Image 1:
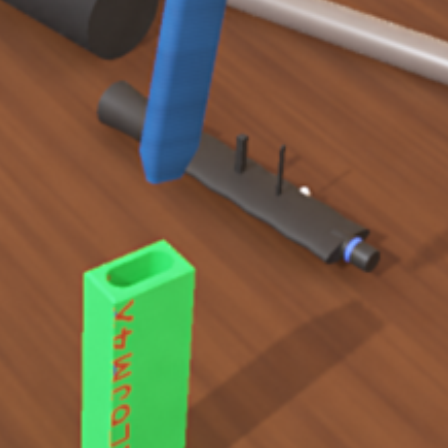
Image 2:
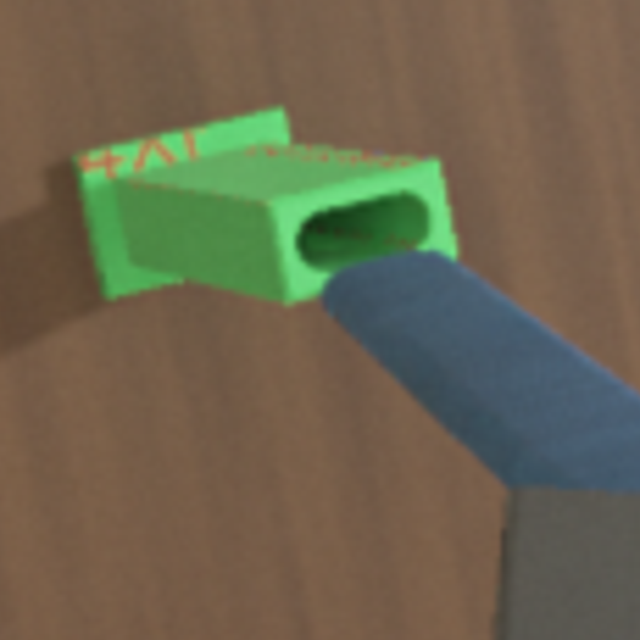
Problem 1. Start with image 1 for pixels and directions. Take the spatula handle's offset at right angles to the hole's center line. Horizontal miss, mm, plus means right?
2.5 mm
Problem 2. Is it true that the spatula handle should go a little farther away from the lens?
No
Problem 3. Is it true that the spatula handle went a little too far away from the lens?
Yes
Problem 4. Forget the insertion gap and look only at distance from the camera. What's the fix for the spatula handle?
Move it toward the camera.
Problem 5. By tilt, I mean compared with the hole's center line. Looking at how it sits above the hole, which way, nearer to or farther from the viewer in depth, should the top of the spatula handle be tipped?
Toward the viewer
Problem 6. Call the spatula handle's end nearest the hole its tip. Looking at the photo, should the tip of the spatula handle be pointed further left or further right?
It should be pointed further right.
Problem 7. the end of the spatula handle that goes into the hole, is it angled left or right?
left
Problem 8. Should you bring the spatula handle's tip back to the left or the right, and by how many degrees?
The right, 7.0°
